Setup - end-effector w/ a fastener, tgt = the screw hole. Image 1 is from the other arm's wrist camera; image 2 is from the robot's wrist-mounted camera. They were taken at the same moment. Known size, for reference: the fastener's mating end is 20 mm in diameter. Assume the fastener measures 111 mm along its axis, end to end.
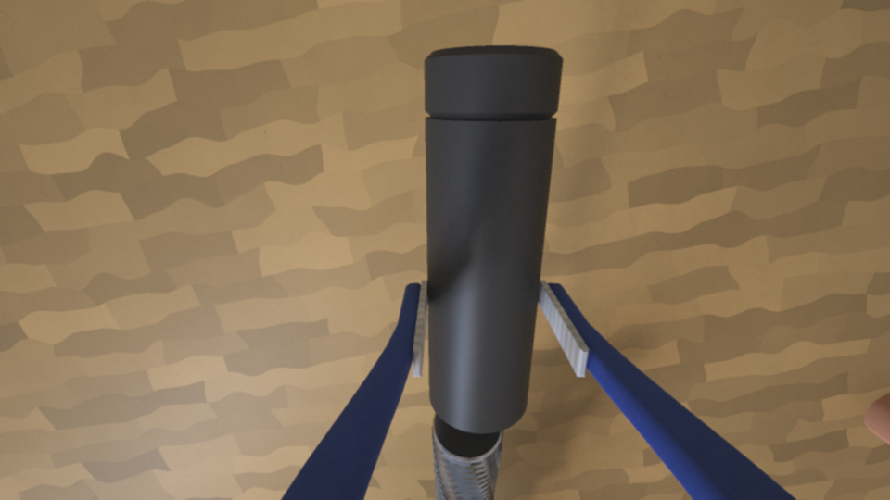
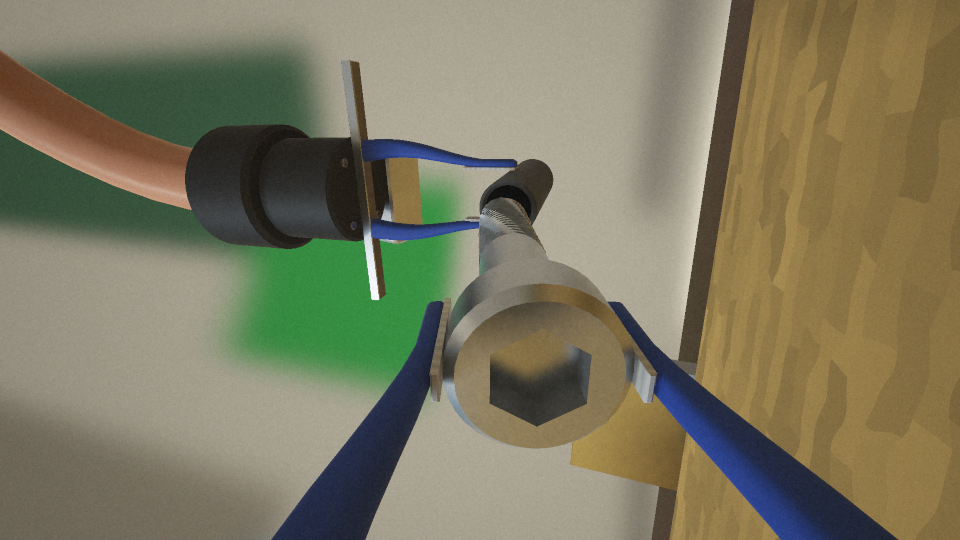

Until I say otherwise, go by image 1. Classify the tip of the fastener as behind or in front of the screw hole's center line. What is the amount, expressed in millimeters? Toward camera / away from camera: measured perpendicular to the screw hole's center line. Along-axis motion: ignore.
in front, 0.3 mm
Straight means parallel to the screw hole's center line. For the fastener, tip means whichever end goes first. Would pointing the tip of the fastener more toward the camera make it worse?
Yes
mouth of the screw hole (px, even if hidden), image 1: (477, 393)
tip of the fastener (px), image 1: (467, 423)
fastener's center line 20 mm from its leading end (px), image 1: (466, 458)
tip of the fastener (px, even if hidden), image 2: (502, 220)
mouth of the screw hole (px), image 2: (507, 209)
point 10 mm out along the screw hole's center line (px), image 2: (503, 214)
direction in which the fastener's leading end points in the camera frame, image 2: [0.01, -0.32, 0.95]
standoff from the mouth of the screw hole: 10.3 mm
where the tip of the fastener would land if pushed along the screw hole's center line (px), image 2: (507, 214)
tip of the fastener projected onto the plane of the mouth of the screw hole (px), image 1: (468, 393)
